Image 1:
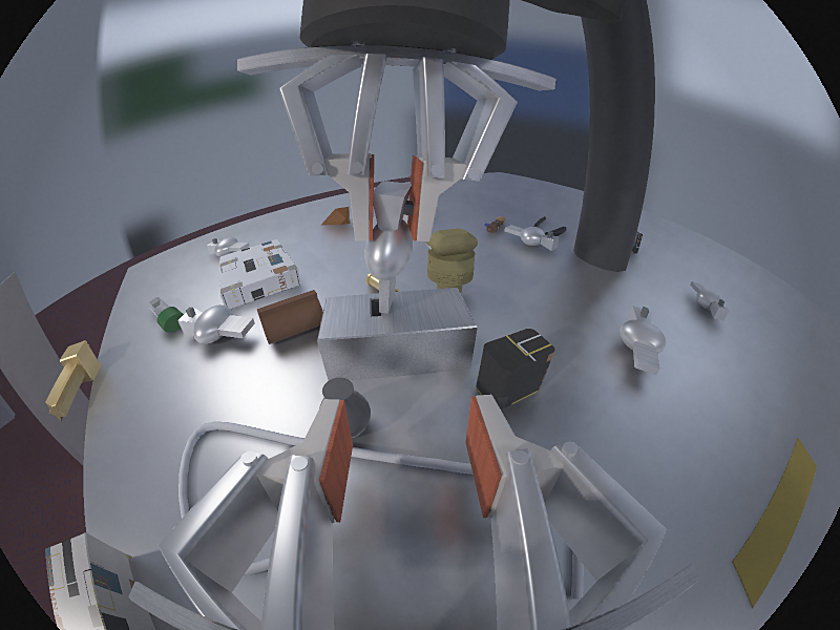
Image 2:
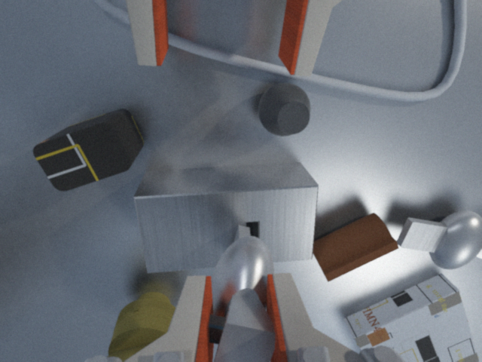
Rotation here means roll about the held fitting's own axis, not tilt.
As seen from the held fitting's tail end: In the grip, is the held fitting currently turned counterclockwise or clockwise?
clockwise
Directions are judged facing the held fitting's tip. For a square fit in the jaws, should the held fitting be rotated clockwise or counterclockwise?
clockwise
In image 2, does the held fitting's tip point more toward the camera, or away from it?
away
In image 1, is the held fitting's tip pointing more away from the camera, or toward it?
away
